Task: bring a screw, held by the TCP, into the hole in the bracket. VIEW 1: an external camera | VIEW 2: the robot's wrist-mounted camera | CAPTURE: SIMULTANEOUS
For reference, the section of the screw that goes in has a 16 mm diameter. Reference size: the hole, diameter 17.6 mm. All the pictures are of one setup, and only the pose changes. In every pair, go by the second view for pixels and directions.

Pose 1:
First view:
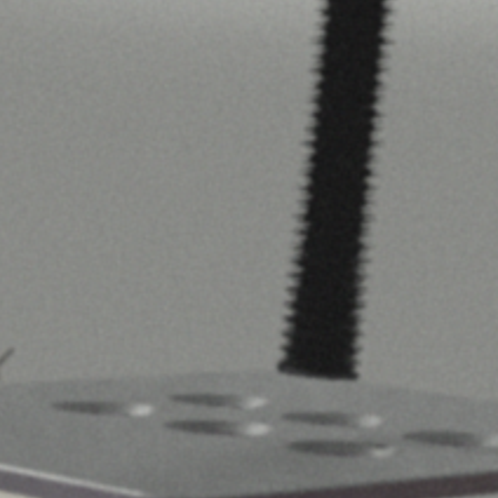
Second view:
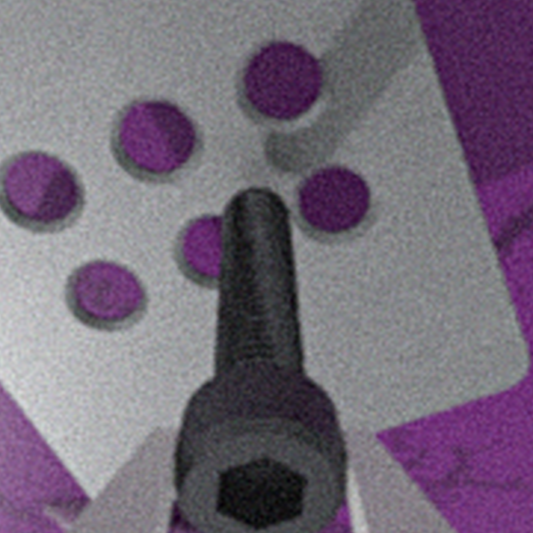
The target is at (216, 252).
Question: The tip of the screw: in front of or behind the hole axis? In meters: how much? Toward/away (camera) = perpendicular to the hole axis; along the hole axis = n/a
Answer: in front, 0.015 m
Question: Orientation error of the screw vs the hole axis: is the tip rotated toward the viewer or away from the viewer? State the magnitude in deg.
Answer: away, 3 degrees
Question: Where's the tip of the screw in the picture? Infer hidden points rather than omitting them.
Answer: (256, 218)
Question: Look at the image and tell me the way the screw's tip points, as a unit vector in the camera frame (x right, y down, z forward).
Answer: [-0.01, -0.57, 0.82]

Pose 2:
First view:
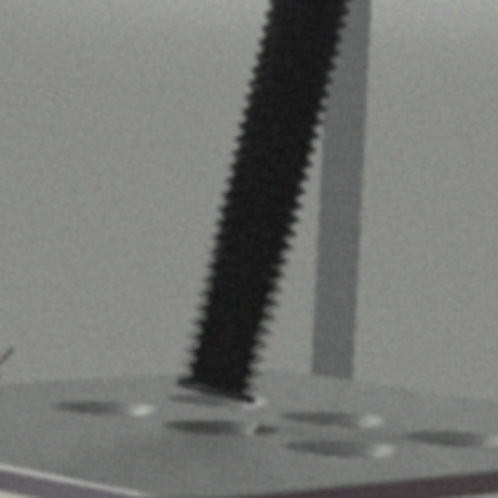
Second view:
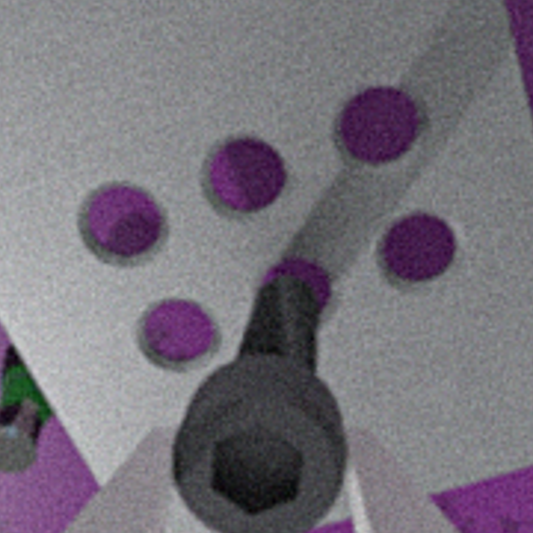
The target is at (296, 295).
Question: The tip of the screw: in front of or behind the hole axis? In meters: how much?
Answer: 0.000 m
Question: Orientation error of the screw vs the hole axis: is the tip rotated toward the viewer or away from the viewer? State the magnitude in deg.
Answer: away, 13 degrees
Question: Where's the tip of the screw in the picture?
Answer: (286, 307)
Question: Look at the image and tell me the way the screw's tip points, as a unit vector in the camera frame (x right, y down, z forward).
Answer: [0.07, -0.33, 0.94]

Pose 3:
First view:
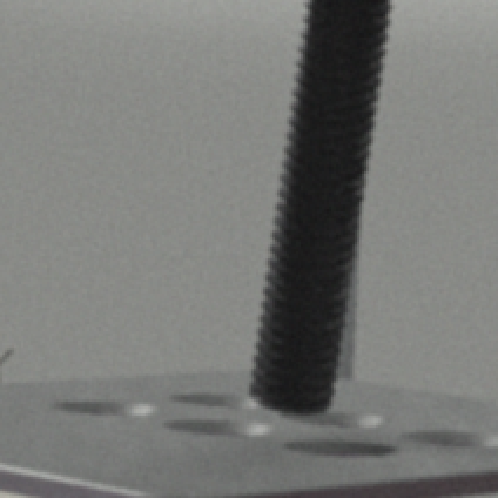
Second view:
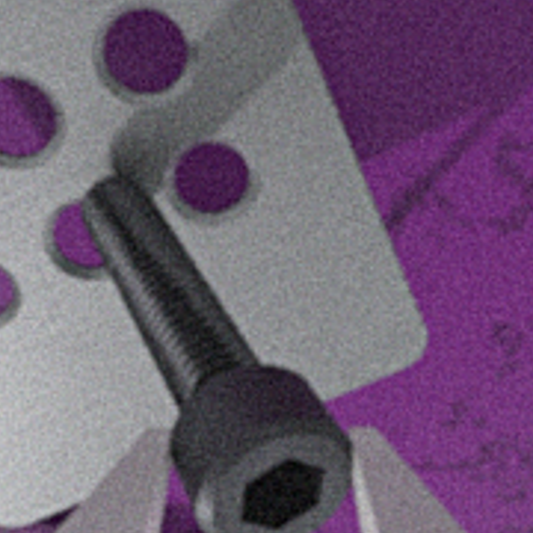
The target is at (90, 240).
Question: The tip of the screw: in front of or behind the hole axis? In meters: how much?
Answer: in front, 0.012 m
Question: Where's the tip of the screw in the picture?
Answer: (115, 207)
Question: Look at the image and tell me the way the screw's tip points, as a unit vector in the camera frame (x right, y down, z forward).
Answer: [-0.36, -0.58, 0.73]

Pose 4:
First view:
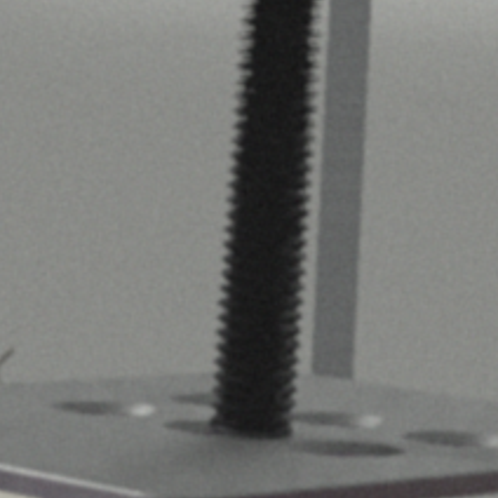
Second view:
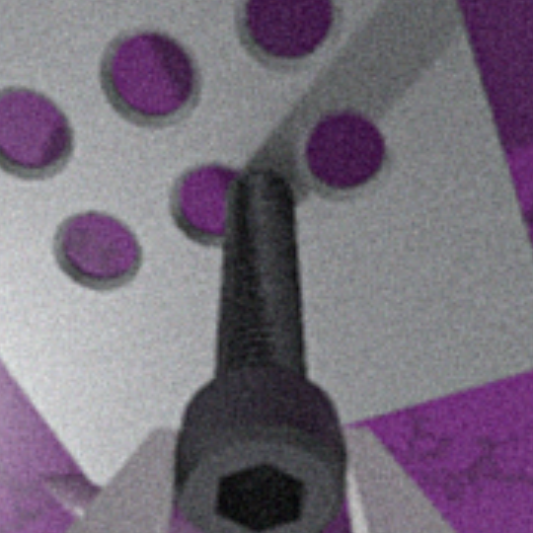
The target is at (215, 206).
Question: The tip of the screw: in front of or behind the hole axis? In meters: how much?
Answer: in front, 0.004 m
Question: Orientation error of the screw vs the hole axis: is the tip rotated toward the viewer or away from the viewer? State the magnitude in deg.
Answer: away, 1 degree
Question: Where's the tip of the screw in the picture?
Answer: (260, 199)
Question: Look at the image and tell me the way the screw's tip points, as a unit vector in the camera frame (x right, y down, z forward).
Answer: [0.00, -0.61, 0.79]

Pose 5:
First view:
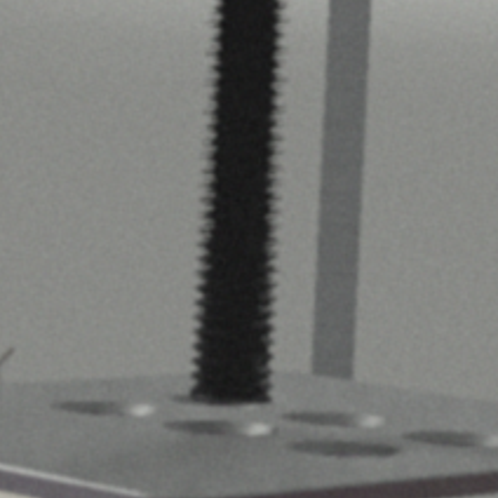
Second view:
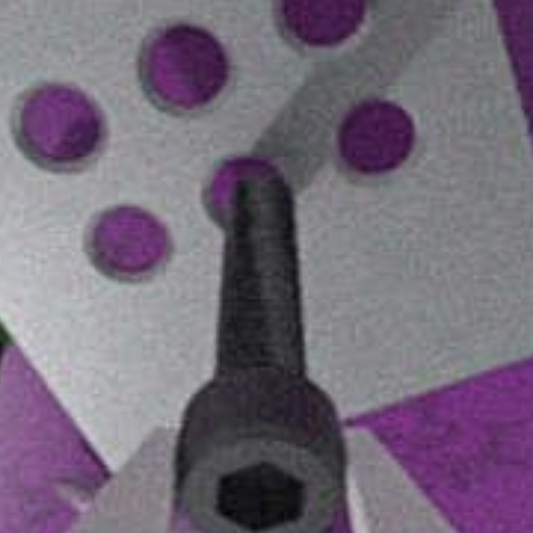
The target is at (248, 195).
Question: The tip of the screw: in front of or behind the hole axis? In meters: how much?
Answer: in front, 0.001 m
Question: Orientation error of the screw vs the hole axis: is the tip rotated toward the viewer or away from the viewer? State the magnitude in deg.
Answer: 0 degrees
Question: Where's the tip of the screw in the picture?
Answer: (260, 202)
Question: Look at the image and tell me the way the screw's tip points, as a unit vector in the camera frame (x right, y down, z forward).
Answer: [0.00, -0.60, 0.80]
